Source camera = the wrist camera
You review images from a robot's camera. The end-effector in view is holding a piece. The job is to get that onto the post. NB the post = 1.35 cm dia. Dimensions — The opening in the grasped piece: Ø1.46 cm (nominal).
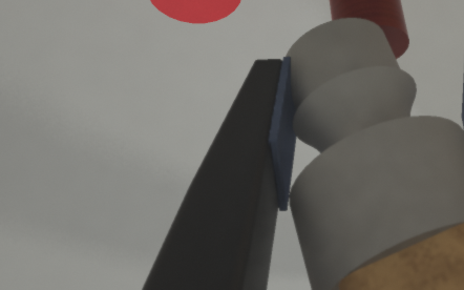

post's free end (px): [372, 47]
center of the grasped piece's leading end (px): [335, 54]
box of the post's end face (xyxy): [335, 25, 409, 67]
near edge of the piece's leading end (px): [328, 20]
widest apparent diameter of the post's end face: 74 px
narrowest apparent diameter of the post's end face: 41 px
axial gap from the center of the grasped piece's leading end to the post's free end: 1.9 mm

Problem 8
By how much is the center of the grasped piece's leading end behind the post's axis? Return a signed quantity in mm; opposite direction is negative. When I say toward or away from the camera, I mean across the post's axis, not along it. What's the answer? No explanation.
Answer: -2.7

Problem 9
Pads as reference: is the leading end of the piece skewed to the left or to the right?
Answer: left

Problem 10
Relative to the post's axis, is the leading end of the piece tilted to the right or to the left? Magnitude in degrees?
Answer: 11.0 degrees left

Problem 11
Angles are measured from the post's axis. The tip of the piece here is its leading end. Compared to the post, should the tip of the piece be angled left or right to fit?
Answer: Right.

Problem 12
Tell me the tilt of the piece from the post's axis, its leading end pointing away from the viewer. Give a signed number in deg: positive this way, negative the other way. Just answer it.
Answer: 4.5

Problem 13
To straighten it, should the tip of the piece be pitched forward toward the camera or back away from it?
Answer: The tip should be pitched forward toward the camera.
